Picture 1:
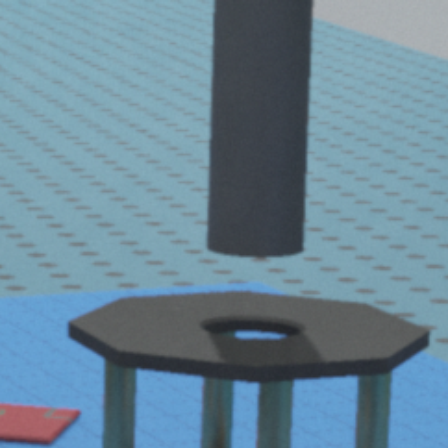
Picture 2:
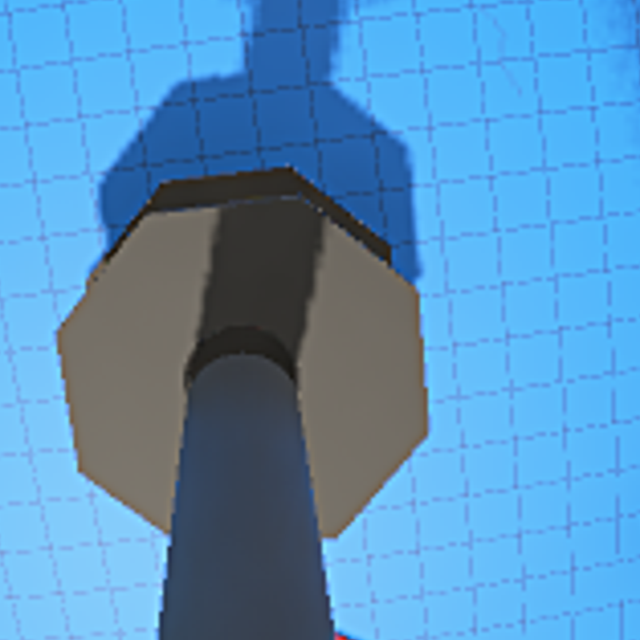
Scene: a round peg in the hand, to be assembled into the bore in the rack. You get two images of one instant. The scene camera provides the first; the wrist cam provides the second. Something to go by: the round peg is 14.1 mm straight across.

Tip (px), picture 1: [254, 248]
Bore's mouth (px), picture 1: [252, 326]
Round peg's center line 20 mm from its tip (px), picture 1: [259, 111]
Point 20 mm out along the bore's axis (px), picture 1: [257, 191]
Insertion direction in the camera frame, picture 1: [-0.01, 0.97, 0.25]
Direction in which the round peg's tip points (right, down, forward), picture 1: [-0.01, 0.97, 0.25]
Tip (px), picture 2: [242, 407]
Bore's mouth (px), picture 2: [241, 380]
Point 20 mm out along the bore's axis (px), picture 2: [241, 431]
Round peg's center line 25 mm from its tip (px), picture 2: [243, 485]
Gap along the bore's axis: 11.6 mm
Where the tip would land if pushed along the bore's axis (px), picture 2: [242, 379]
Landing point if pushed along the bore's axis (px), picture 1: [251, 326]
